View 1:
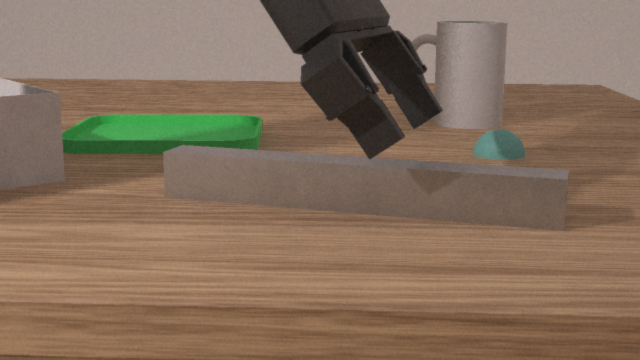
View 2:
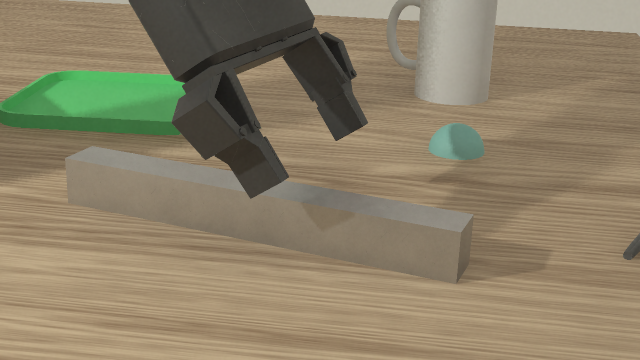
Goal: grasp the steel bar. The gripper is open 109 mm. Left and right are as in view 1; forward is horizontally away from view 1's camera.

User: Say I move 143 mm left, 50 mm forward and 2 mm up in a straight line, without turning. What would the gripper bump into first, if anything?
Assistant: Nothing
